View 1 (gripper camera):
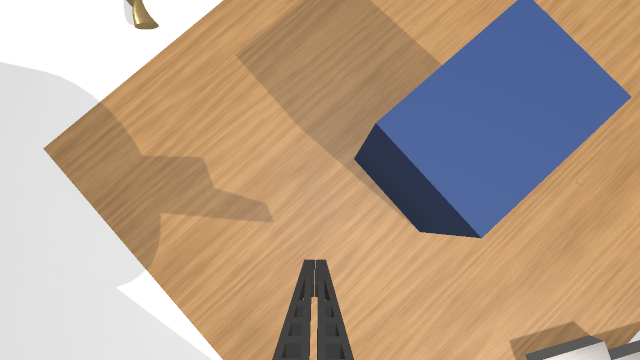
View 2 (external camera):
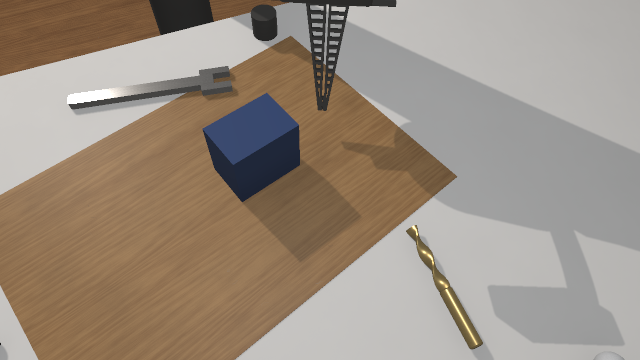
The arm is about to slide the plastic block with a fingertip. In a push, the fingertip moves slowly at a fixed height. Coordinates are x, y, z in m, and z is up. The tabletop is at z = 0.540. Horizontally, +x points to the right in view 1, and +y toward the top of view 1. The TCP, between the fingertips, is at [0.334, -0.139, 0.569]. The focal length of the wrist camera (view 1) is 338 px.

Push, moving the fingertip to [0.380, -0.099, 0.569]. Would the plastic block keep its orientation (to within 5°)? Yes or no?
Yes

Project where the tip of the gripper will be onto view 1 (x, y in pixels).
[420, 171]

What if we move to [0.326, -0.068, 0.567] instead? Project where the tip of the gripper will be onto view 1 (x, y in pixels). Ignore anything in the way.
[299, 104]

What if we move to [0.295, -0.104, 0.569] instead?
[225, 184]
